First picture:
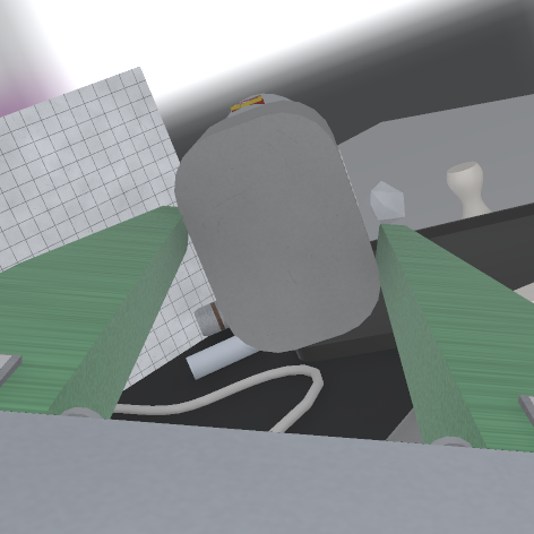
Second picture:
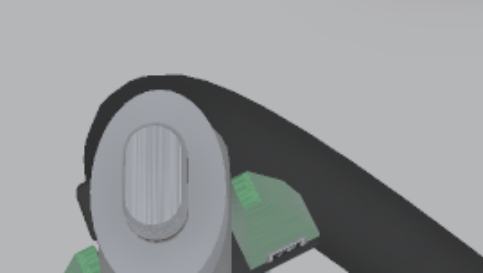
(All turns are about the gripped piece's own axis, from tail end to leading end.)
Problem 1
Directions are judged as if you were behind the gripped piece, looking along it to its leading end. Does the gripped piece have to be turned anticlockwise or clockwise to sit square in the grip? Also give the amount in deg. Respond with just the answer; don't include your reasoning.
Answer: 25° clockwise

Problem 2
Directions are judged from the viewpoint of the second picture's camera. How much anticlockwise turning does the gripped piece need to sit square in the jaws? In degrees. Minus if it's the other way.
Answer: 25

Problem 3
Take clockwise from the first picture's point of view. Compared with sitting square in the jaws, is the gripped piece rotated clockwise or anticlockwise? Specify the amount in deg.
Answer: 25° anticlockwise
